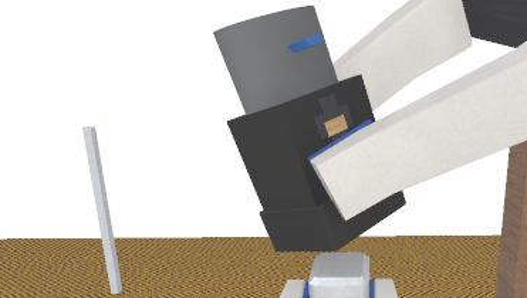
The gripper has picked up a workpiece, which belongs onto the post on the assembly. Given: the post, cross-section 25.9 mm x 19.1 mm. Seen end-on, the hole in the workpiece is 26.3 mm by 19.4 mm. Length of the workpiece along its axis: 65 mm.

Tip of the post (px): (340, 264)
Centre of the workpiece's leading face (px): (341, 227)
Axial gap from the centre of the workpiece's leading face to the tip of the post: 9.6 mm
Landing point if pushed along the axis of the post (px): (342, 254)
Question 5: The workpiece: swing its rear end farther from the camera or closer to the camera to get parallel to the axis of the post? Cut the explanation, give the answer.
Closer
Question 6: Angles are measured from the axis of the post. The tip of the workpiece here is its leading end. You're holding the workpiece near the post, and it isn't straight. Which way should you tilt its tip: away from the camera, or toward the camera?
away
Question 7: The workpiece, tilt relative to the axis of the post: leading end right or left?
Right
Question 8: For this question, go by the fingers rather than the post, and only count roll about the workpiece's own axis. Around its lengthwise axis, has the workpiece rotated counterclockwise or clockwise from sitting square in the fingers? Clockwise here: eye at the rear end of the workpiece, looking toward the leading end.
Counterclockwise
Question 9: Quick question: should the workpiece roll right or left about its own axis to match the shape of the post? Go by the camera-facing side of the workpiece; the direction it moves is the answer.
Right
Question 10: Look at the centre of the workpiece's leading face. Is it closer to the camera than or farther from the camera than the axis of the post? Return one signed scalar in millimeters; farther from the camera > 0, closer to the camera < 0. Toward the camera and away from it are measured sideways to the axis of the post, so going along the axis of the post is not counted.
9.2
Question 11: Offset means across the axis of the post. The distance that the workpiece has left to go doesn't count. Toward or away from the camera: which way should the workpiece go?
Toward the camera
